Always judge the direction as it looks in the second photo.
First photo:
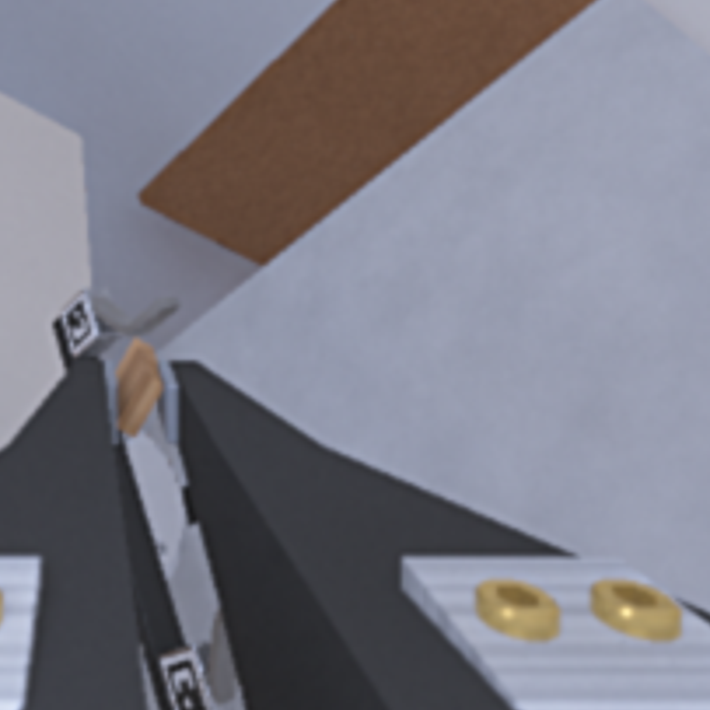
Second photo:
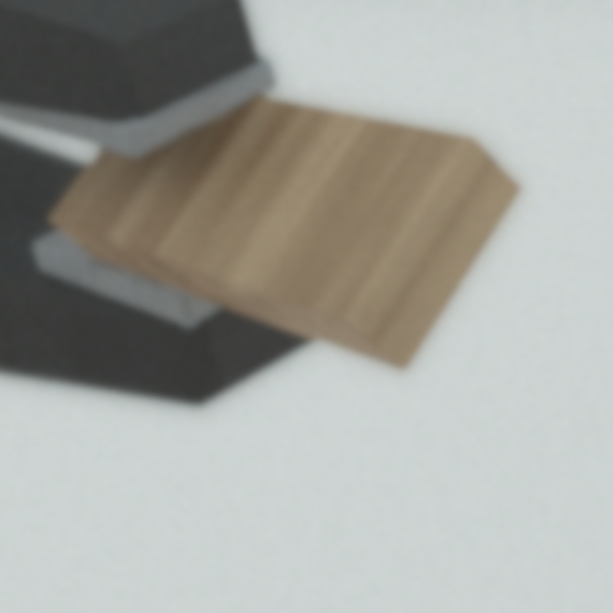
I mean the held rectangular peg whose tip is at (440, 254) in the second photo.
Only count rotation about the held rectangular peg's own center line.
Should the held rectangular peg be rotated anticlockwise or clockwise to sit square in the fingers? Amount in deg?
clockwise, 30 degrees
